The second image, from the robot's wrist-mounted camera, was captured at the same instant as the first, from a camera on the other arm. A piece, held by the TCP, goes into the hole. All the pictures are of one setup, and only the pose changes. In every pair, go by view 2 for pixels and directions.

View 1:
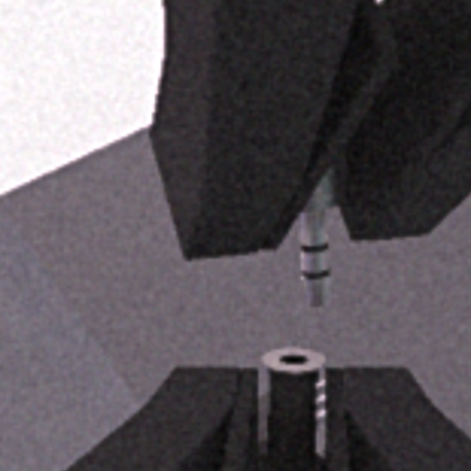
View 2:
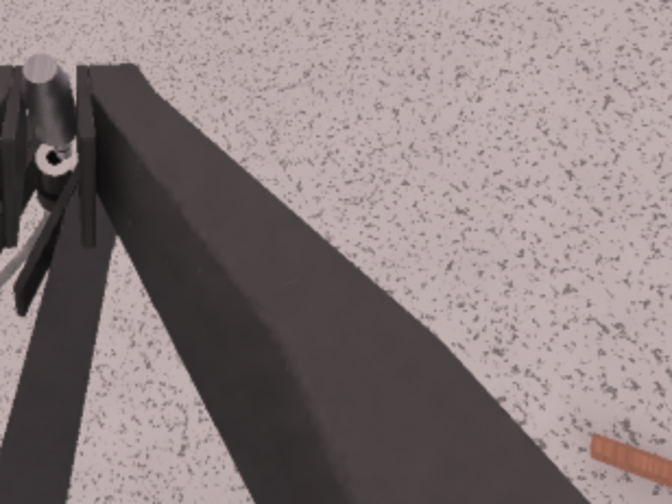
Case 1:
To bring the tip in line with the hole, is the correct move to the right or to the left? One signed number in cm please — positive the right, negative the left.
-0.23
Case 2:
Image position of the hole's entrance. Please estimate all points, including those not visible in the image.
(54, 157)
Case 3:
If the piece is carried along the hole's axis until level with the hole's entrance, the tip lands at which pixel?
(65, 166)

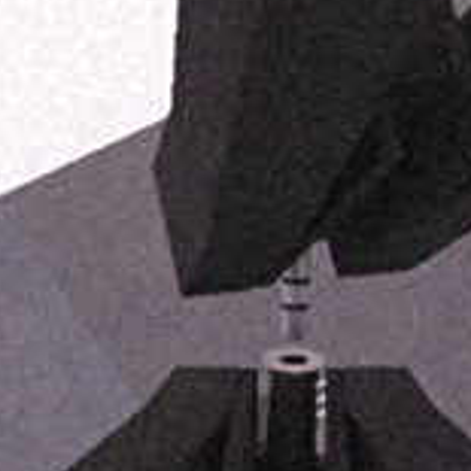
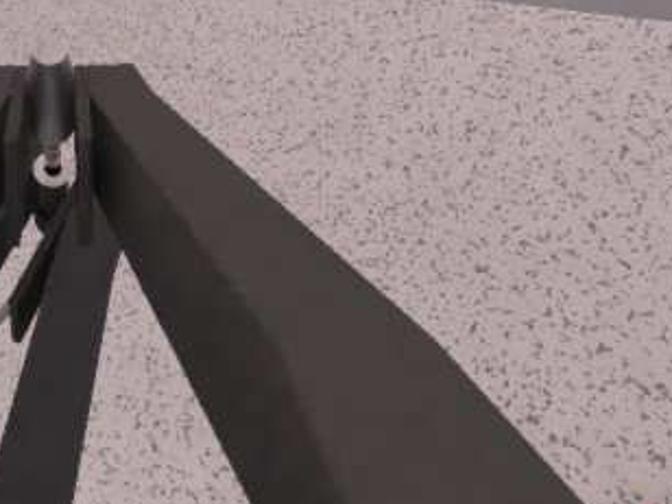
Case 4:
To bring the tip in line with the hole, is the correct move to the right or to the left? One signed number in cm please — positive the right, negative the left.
0.00
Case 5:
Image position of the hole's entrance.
(53, 168)
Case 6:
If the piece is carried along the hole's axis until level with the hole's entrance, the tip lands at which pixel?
(53, 168)

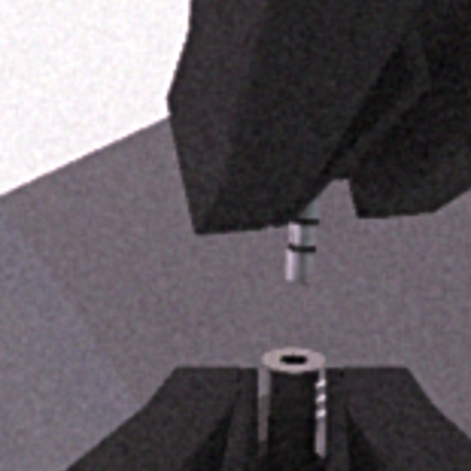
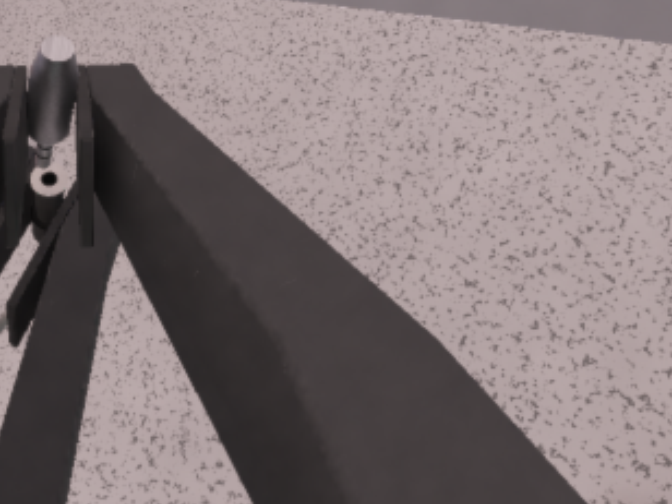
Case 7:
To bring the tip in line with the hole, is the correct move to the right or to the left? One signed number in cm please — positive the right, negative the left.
0.13
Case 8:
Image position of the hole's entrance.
(49, 179)
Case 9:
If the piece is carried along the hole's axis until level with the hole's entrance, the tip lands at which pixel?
(44, 191)

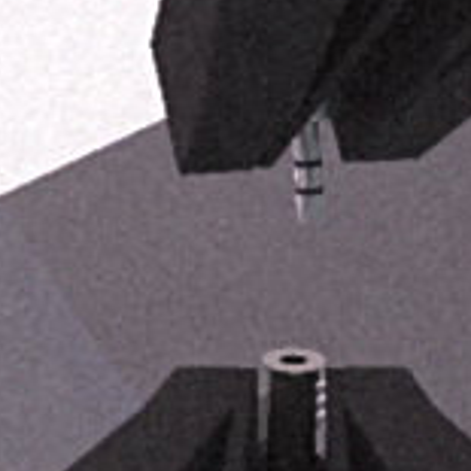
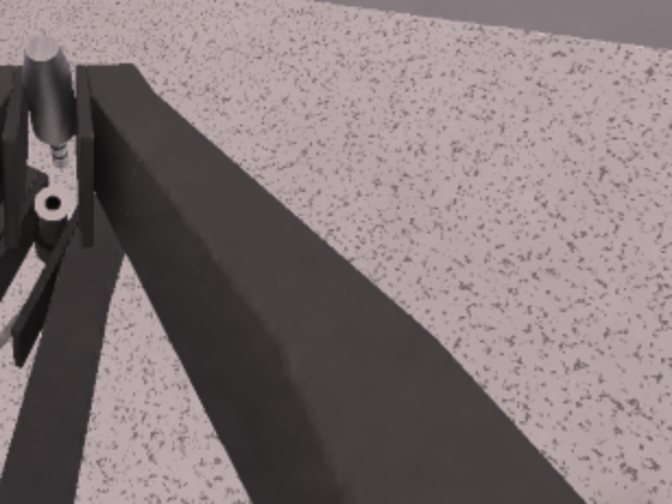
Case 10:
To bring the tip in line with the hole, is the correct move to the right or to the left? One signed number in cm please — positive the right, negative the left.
-0.21
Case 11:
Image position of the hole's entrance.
(52, 203)
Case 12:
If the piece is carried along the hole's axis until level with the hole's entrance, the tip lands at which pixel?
(62, 203)

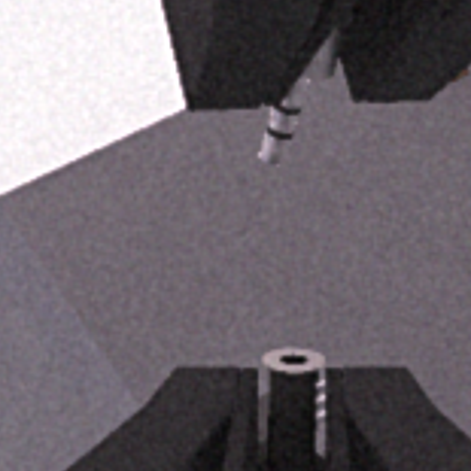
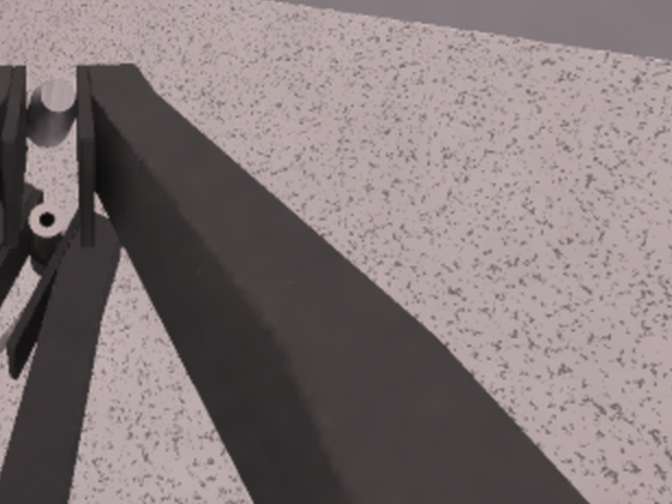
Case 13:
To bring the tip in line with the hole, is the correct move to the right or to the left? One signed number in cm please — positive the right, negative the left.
0.03
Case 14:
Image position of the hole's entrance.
(47, 219)
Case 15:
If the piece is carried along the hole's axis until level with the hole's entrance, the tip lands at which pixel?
(44, 193)
